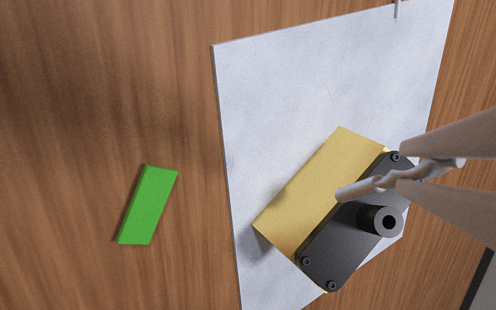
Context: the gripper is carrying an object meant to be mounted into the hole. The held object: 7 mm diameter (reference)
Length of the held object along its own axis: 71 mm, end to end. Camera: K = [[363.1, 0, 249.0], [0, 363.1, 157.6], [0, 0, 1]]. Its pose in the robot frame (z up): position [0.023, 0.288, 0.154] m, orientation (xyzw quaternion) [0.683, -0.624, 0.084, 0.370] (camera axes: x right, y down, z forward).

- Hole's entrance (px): (389, 222)
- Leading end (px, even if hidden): (340, 195)
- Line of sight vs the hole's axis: 28°
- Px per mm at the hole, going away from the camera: 1.8
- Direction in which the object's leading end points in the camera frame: [-0.25, 0.25, 0.94]
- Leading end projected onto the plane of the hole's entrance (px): (323, 194)
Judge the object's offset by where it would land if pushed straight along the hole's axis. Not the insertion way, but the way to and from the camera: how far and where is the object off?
38 mm too close to the camera
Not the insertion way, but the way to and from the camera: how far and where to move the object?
38 mm farther from the camera
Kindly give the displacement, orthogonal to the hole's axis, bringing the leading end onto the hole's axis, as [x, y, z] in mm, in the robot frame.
[-7.7, -29.7, 24.5]
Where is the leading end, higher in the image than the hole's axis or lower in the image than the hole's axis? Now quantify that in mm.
10 mm higher
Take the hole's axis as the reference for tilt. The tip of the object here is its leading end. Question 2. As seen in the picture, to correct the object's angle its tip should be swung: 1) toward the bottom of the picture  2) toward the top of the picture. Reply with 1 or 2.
2
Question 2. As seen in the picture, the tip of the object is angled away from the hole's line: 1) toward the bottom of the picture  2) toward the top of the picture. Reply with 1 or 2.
1
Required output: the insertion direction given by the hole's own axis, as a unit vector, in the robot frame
[-0.44, -0.50, -0.75]
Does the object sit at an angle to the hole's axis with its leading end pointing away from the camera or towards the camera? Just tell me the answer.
Towards
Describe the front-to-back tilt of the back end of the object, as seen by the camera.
Leaning away from the camera
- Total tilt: 13°
